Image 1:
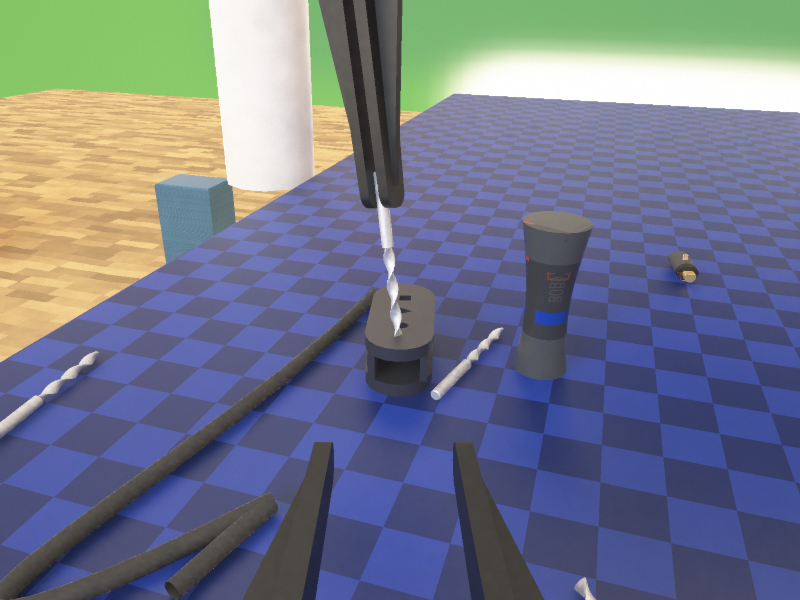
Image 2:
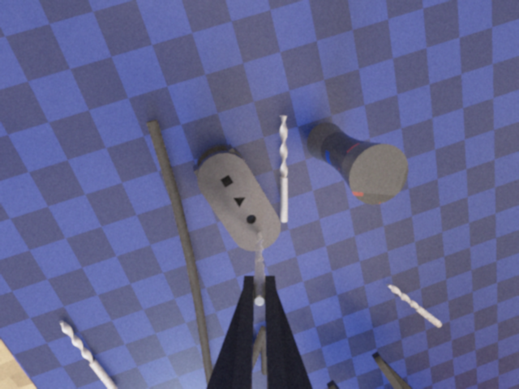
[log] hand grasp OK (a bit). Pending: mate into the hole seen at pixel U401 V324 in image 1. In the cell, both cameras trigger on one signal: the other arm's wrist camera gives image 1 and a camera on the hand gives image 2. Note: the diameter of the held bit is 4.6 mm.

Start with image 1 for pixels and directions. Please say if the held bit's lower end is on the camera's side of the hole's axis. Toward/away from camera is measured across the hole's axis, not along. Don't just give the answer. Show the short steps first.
Image 1: leading end at [398, 334], hole at [401, 324]
Image 2: leading end at [259, 235], hole at [251, 219]
Let g be the gap along the axis, d the offset away from image 1's camera, and s the offset to the right in image 1
s ≈ -1.4 mm
In image 1 it looks -4.0 mm out along the axis: 0.89 g + 0.46 d = -4.0
In image 2 it looks 9.9 mm out along the axis: 0.44 g - 0.88 d - 0.2 s = 9.9
Solving: g = 0.9 mm, d = -10.5 mm
=> yes

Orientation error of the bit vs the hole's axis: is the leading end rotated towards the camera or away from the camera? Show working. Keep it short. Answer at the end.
If it were straight, the bit would be seen about 61° from end-on
It's seen about 71° from end-on
Its tail end leans 71 - 61 = 10° away from the camera, so its leading end points towards the camera
=> towards

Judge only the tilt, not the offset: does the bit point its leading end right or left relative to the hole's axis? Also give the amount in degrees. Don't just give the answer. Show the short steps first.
Leading end at [398, 334]
50 mm back along its center line: [383, 211]
If it were straight, that would be at [399, 215]
The difference has a component of 16.4 px left
At about 2.66 px/mm, that's 16.4 / 2.66 = 6.2 mm
Its tail end leans asin(6.2 / 50) = 7° that way, so its leading end points right
=> right, 7°
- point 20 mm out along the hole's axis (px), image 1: [402, 281]
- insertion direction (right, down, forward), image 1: [-0.01, 0.90, 0.43]
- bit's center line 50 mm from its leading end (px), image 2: [259, 281]
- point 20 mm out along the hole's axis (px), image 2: [257, 235]
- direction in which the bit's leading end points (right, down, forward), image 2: [0.00, -0.29, 0.96]
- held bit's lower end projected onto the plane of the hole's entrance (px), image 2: [259, 234]
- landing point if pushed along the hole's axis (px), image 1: [397, 336]

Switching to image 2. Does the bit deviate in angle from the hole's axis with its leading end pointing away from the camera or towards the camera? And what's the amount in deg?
away, 7°

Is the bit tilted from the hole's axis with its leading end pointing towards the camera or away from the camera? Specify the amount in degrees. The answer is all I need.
away, 7°

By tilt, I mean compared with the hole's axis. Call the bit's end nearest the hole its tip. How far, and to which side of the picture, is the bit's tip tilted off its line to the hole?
9° to the right
